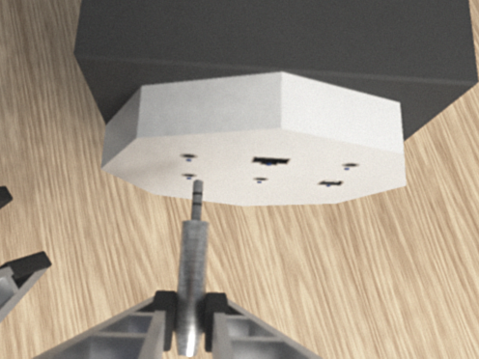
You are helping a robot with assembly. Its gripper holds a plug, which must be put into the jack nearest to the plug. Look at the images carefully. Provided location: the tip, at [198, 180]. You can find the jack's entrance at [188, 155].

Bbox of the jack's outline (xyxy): [182, 154, 194, 157]
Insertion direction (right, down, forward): [0.03, -0.94, 0.33]
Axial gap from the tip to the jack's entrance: 9 mm
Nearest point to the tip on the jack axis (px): [187, 180]
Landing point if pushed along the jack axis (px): [199, 155]
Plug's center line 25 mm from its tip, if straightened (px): [193, 256]
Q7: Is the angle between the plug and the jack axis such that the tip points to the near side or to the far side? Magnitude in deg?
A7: 0°
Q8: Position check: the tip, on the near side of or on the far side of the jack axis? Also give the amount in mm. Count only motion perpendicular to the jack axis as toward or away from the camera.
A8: 1 mm to the near side
